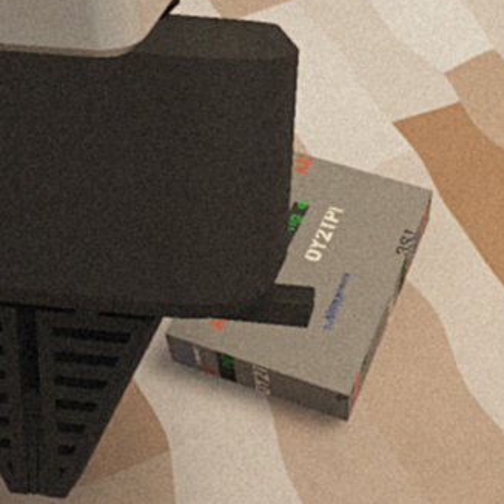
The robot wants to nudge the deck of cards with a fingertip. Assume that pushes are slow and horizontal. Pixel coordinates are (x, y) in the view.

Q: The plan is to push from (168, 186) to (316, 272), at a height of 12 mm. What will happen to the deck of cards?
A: It slides along with almost no turn.
